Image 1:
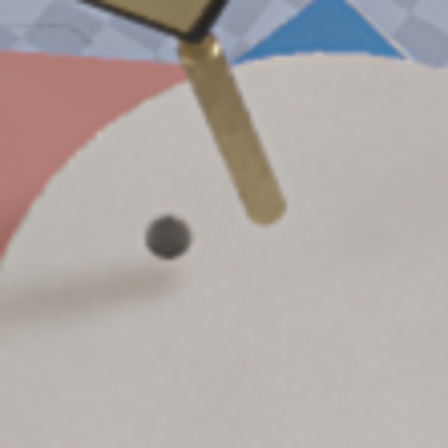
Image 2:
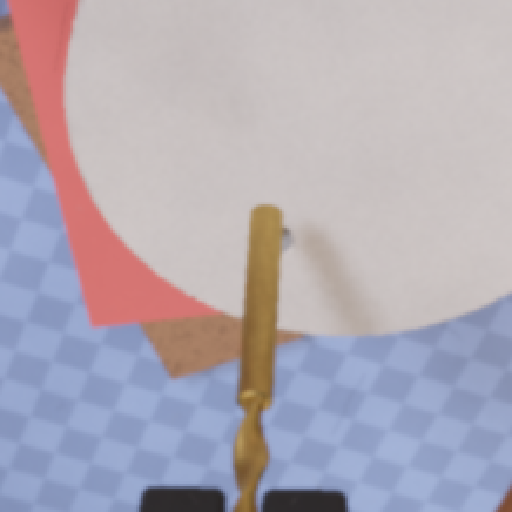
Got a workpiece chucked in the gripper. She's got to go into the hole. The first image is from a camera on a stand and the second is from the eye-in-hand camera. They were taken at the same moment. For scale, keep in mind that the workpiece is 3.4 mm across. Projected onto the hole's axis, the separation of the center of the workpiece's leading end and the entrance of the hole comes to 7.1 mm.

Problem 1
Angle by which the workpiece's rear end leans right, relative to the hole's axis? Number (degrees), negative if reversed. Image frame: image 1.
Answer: -12

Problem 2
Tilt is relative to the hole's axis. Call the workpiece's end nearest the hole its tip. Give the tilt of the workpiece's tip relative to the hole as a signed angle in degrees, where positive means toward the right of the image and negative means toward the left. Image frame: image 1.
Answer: +12°

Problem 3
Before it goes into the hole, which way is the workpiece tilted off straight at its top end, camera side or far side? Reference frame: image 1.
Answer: Far side

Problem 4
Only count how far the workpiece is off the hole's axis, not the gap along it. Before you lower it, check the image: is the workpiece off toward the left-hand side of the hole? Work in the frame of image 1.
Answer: No

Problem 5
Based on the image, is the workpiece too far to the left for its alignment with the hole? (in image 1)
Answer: No

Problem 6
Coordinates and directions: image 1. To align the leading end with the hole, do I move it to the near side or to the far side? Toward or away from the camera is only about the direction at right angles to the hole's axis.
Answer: far side

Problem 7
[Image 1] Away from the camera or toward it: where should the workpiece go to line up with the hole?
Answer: Away from it
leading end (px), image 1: (267, 210)
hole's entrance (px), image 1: (167, 236)
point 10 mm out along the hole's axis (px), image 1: (163, 180)
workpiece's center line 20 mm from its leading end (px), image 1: (208, 71)
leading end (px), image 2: (266, 212)
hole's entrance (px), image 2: (274, 241)
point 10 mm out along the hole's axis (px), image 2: (274, 297)
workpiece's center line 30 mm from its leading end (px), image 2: (250, 464)
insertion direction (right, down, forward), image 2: [0.02, -0.56, 0.83]
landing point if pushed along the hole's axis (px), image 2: (267, 174)
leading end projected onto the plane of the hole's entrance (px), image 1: (268, 248)
